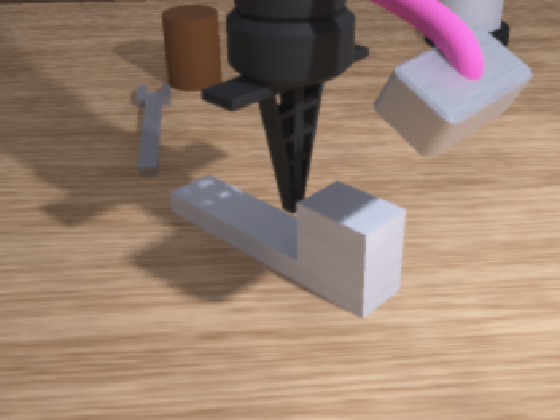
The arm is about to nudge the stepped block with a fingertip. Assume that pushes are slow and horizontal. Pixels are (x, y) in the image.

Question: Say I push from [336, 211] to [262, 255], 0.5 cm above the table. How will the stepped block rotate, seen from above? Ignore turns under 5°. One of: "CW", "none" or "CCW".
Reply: CCW

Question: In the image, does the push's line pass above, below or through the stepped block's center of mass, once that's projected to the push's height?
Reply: Above it

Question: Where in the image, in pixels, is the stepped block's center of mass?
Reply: [305, 236]

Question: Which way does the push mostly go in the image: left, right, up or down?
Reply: left
